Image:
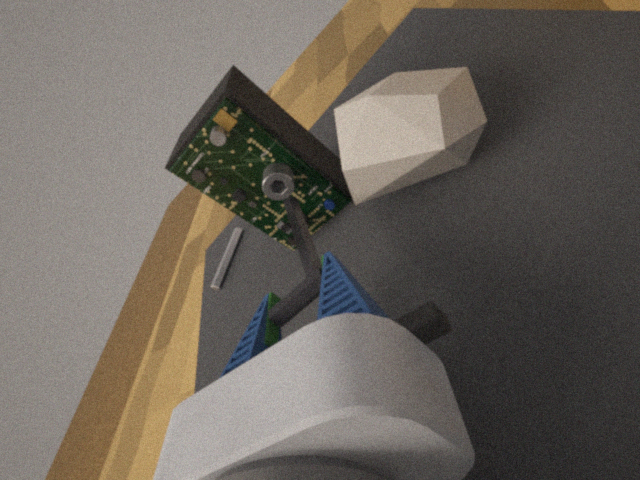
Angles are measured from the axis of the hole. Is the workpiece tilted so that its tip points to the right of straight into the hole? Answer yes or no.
no
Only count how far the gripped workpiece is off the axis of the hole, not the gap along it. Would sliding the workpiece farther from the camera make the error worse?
Yes
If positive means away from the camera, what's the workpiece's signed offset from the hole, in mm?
+6.2 mm
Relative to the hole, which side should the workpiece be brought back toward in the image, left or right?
Left
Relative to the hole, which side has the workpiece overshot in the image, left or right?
Right
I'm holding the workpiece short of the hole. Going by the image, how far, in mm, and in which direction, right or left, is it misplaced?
6.5 mm, right
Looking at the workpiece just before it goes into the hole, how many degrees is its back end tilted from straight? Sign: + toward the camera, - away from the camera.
+6°
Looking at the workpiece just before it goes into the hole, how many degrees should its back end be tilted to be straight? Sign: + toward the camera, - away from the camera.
-6°
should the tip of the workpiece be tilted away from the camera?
no
